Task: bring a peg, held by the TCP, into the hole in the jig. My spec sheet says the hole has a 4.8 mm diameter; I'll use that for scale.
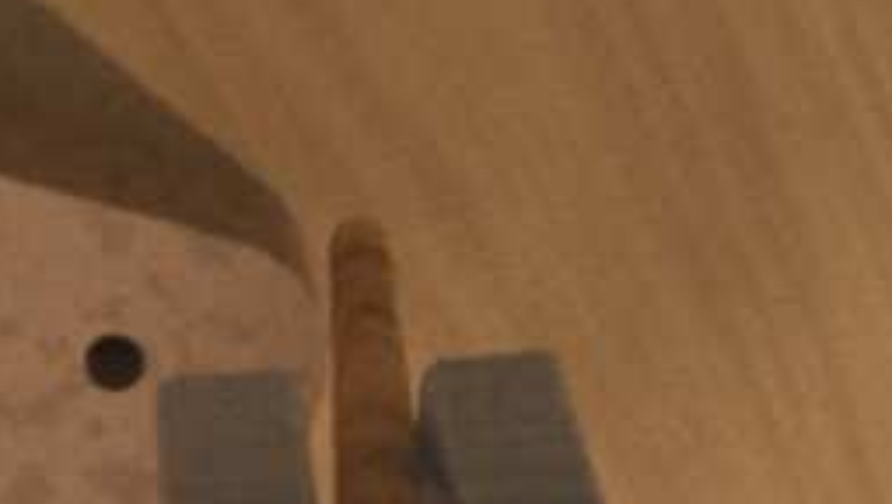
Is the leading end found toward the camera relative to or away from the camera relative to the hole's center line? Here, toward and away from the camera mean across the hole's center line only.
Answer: Toward
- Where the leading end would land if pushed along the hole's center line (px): (354, 230)
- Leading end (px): (360, 247)
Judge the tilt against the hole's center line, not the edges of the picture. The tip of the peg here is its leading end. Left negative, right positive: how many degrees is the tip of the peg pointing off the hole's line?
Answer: 5°
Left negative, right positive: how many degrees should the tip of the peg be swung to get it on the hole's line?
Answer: -5°
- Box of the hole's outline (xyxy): [83, 334, 145, 391]
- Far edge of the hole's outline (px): (117, 391)
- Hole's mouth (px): (114, 363)
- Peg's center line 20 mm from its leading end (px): (369, 363)
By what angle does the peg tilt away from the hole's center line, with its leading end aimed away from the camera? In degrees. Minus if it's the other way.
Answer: -3
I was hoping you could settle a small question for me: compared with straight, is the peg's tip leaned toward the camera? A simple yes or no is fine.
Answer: Yes
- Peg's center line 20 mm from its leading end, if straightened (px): (395, 343)
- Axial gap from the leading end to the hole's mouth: 4.4 mm
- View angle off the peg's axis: 21°
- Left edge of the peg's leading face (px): (329, 249)
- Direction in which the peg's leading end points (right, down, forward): [0.09, -0.21, 0.97]
